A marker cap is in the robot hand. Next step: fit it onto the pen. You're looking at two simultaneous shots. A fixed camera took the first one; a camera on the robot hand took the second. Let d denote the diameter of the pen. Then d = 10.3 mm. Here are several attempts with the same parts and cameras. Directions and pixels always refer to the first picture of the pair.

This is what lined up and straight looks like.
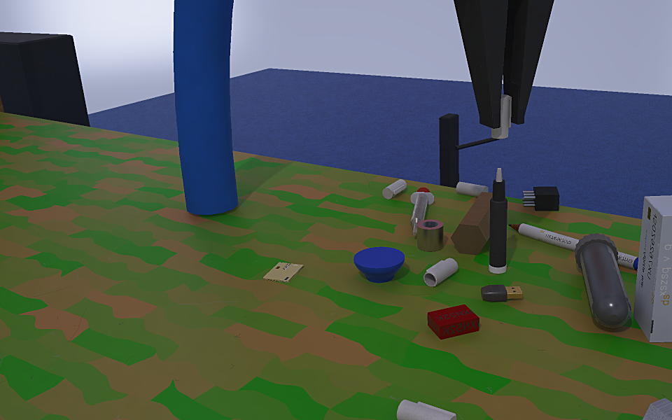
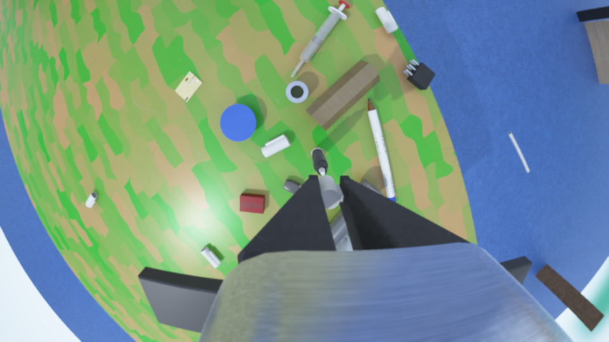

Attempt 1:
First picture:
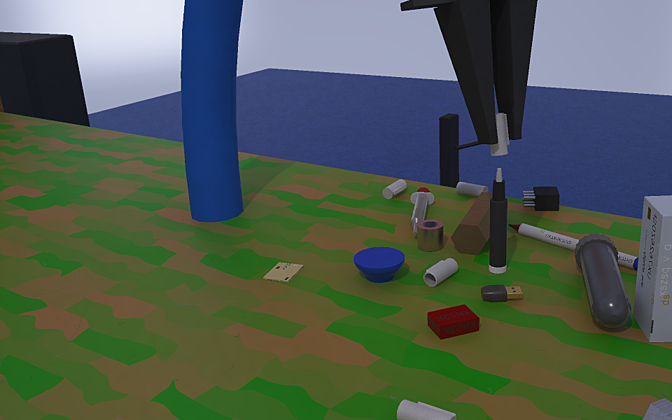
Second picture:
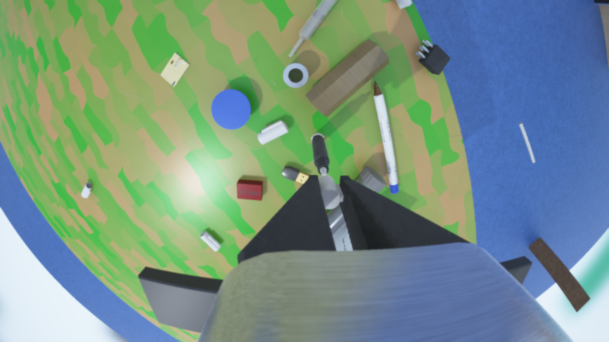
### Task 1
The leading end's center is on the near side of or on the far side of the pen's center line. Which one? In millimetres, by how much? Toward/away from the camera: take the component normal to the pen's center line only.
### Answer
0 mm
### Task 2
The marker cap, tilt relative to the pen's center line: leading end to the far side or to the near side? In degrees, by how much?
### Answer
9° to the near side
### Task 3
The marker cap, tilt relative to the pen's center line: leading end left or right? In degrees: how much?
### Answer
7° right

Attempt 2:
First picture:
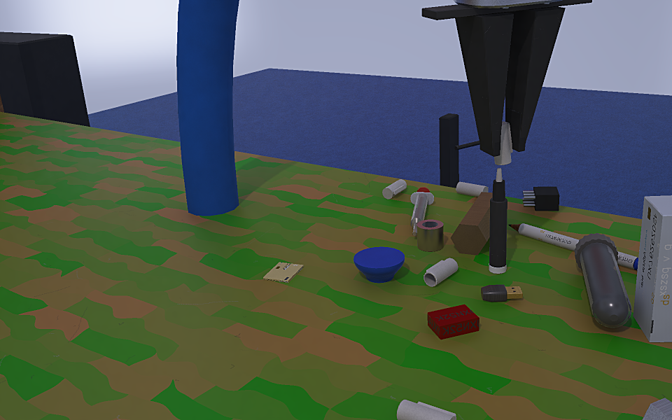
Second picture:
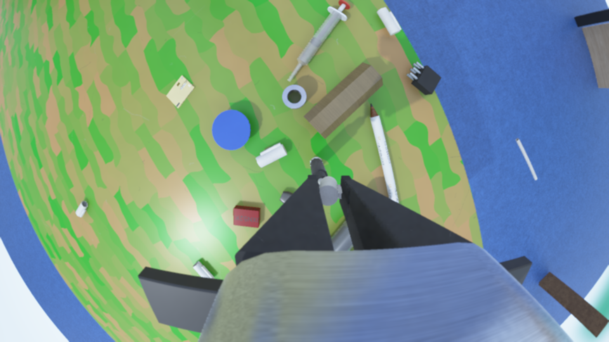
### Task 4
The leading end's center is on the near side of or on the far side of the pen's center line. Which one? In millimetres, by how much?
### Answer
3 mm to the far side
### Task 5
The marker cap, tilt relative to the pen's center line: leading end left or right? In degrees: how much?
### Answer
7° right

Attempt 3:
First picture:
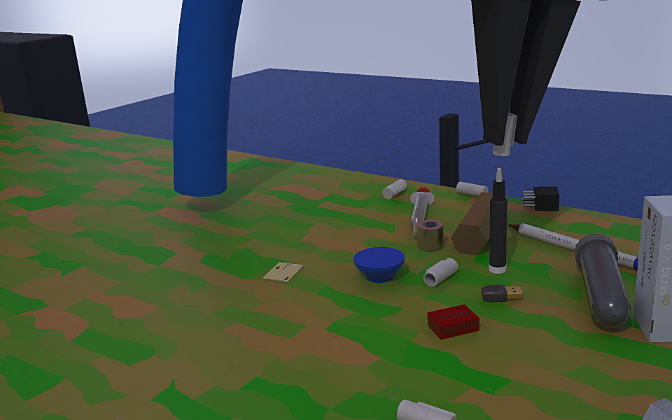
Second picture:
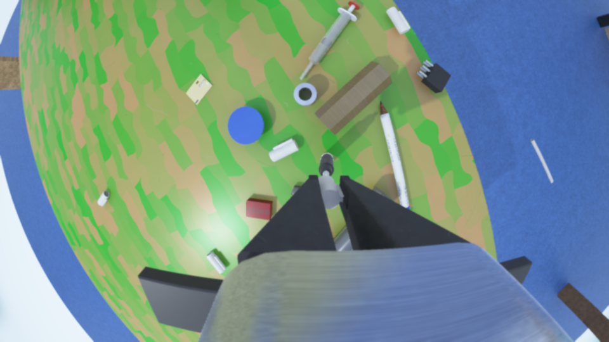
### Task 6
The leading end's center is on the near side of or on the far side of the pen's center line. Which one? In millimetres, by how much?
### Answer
2 mm to the near side
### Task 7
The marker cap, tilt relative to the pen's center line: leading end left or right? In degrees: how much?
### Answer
7° left

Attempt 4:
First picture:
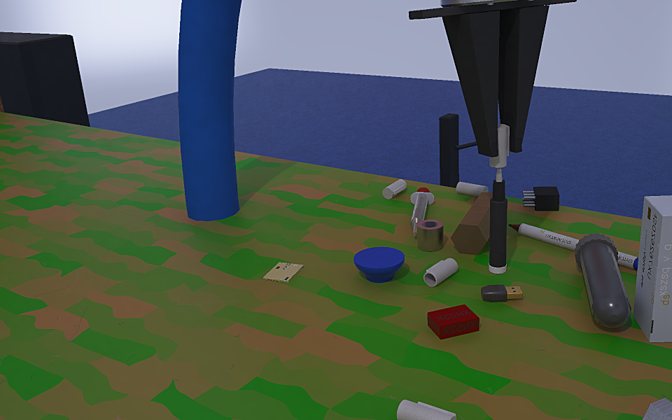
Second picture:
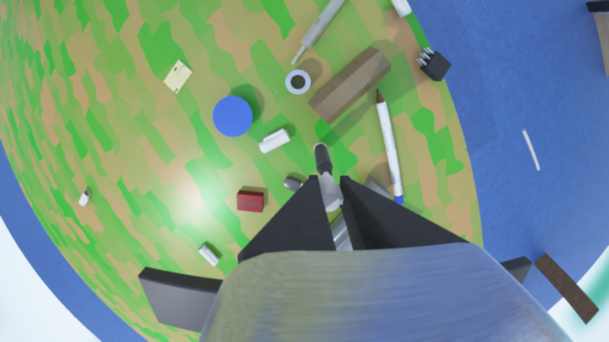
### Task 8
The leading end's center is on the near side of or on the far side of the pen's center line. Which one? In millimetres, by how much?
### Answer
1 mm to the near side
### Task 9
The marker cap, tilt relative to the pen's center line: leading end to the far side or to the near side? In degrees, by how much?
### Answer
0°
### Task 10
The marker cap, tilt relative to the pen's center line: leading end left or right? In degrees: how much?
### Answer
0°

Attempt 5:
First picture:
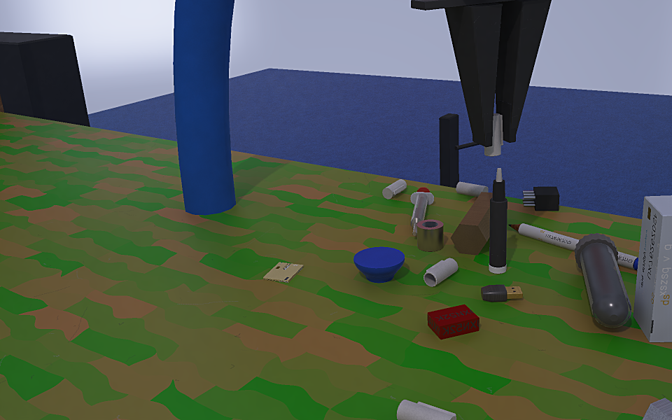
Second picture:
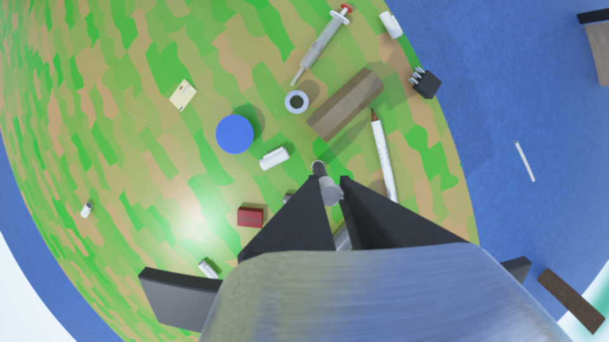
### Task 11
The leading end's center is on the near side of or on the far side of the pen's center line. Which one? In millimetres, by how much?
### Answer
7 mm to the far side
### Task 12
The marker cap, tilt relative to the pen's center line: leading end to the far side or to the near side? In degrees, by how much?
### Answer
4° to the near side
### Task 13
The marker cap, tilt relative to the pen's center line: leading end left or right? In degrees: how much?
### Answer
3° right
